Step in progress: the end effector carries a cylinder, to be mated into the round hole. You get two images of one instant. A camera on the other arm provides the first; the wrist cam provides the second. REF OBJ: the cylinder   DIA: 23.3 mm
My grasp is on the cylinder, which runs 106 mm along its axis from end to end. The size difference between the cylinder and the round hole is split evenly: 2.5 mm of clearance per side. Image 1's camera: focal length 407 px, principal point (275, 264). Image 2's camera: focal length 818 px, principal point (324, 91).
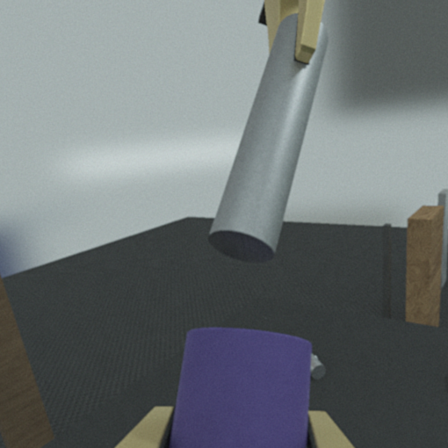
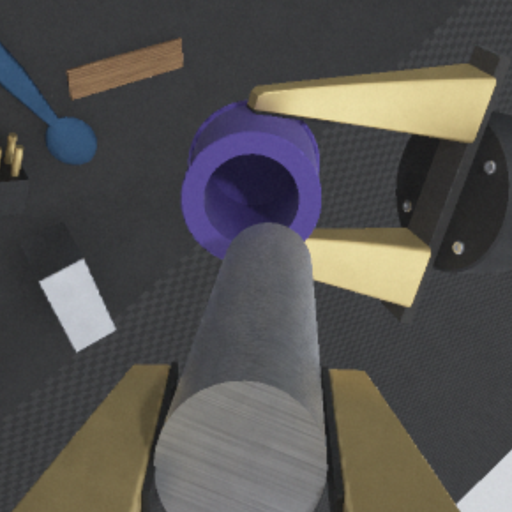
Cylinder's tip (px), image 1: (241, 247)
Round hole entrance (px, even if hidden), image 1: (249, 339)
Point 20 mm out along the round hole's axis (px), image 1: (255, 282)
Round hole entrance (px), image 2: (251, 199)
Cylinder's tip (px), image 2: (267, 266)
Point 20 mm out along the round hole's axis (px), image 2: (249, 224)
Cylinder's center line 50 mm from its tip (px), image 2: (259, 328)
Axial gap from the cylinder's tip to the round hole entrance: 29.9 mm
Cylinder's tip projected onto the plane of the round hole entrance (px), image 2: (268, 225)
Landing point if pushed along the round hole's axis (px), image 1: (230, 334)
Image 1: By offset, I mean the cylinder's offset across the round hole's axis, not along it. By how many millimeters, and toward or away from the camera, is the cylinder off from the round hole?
7.1 mm toward the camera.
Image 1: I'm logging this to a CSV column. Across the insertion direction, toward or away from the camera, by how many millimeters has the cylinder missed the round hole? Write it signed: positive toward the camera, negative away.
7.1
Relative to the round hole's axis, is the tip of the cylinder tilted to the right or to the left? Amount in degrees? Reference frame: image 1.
Left, 8 degrees
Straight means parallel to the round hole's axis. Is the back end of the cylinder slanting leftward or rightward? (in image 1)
It slants rightward.
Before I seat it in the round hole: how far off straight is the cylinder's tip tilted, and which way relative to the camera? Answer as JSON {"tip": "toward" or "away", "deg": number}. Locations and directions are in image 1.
{"tip": "toward", "deg": 4}
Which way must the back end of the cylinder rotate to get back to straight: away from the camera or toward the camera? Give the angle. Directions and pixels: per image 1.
Toward the camera, 4°
